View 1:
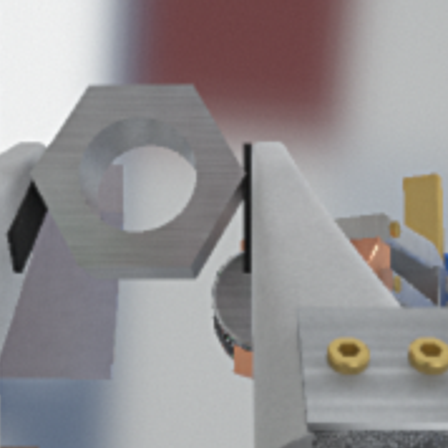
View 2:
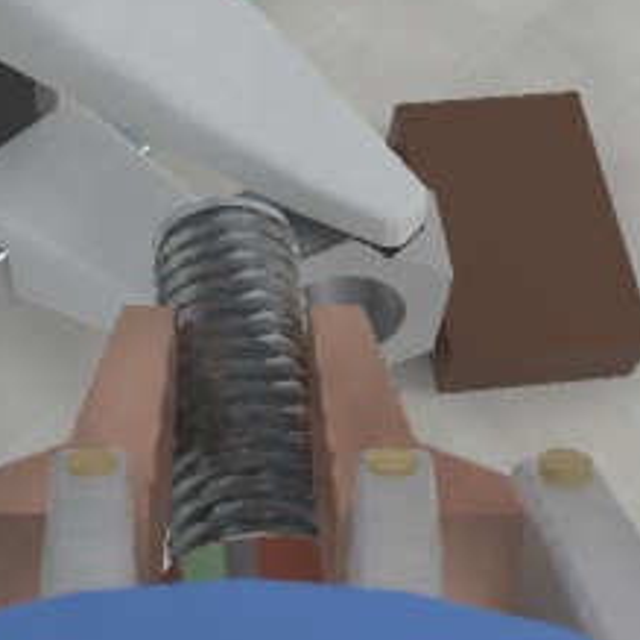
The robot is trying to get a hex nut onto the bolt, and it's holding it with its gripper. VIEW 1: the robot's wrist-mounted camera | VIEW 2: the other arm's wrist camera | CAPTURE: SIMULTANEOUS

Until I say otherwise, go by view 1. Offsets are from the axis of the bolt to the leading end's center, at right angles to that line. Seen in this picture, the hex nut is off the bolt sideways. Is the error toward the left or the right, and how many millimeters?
Toward the left, 22 mm
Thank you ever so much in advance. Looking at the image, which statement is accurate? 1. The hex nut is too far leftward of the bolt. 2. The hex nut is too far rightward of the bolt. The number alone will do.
1
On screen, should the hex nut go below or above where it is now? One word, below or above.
below
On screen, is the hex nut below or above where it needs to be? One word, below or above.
above
